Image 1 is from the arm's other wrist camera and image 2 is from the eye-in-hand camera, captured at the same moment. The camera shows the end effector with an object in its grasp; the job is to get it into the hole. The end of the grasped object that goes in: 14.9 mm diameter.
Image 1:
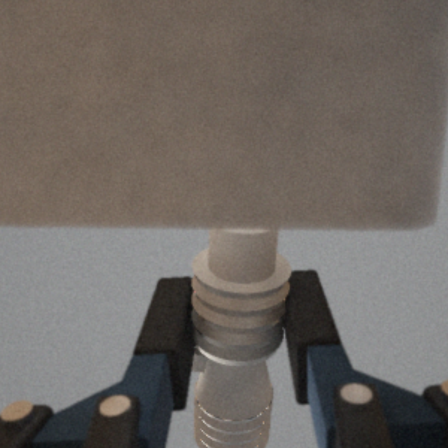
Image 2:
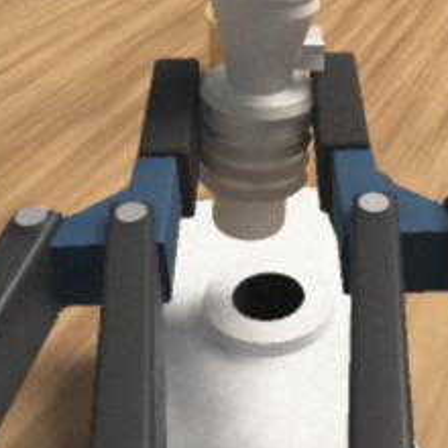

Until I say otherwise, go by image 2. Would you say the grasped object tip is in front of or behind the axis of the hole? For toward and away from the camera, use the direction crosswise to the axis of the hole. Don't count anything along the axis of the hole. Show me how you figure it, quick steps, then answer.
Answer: Image 2: tip at (248, 220), hole at (268, 295)
Image 1: tip at (244, 219), hole at (222, 138)
Let g be the gap along the axis, d the offset away from image 2's camera, and s the offset to the right in image 2
s ≈ -3.3 mm
In image 2 it looks 15.0 mm out along the axis: 0.76 g + 0.65 d + 0.01 s = 15.0
In image 1 it looks 17.0 mm out along the axis: 0.98 g - 0.21 d - 0.02 s = 17.0
Solving: g = 17.8 mm, d = 2.3 mm
Final answer: behind
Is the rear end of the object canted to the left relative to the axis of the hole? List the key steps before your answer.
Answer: Tip at (248, 220)
30 mm back along its center line: (258, 88)
If it were straight, that would be at (240, 91)
The difference has a component of 17.8 px to the right
At about 5.28 px/mm, that's 17.8 / 5.28 = 3.4 mm
Its rear end leans asin(3.4 / 30) = 7° that way, so its tip points to the left
Final answer: no
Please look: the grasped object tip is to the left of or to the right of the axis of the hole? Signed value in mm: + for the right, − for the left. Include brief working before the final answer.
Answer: Tip at (248, 220), hole at (268, 295)
Gap along the axis ≈ 17.9 mm
Pushed straight in, it lands at (252, 289)
Its miss has a component of 15.6 px to the left
Scale that way ≈ 4.75 px/mm
Offset = 15.6 / 4.75 = 3.3 mm
Final answer: -3.3
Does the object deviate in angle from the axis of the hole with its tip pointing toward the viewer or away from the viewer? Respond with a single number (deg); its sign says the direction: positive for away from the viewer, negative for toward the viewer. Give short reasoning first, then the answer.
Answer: Tip at (248, 220)
30 mm back along its center line: (258, 88)
If it were straight, that would be at (240, 91)
The difference has a component of 3.0 px away from the viewer
At about 2.53 px/mm, that's 3.0 / 2.53 = 1.2 mm
Its rear end leans asin(1.2 / 30) = 2° that way, so its tip points toward the viewer
Final answer: -2
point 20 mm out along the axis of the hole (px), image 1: (229, 233)
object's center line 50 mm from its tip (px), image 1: (233, 396)
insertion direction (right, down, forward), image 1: [-0.06, -0.91, -0.41]
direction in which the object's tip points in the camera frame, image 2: [-0.08, 0.91, 0.41]
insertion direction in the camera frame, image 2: [0.03, 0.89, 0.45]
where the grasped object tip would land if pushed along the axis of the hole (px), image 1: (239, 135)
